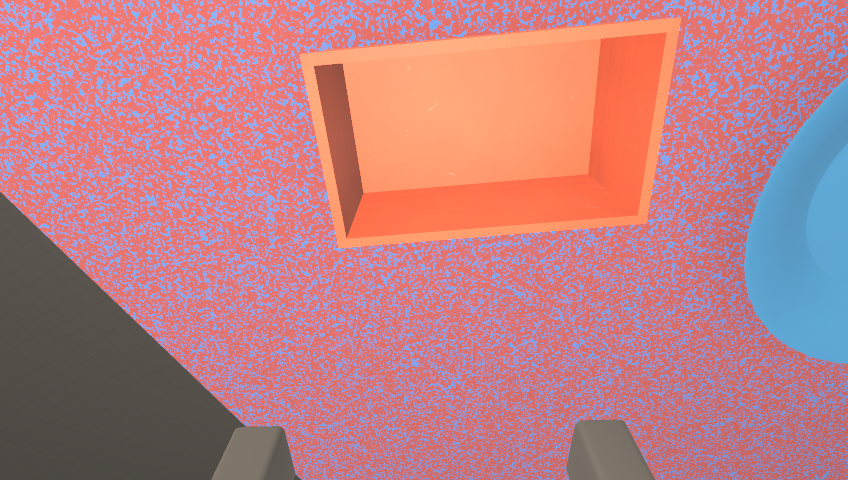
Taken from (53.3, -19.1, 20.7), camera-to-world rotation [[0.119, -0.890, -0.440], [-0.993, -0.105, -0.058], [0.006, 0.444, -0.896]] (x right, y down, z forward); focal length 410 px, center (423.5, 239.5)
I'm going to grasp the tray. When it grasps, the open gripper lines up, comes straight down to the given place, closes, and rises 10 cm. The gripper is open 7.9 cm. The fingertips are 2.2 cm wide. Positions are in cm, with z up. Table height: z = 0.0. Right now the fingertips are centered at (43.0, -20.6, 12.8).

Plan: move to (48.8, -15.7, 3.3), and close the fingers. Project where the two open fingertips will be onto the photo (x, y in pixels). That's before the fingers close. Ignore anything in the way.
(235, 146) and (422, 142)

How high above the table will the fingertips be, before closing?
3.3 cm

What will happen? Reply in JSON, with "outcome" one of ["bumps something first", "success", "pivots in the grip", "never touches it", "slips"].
{"outcome": "success"}
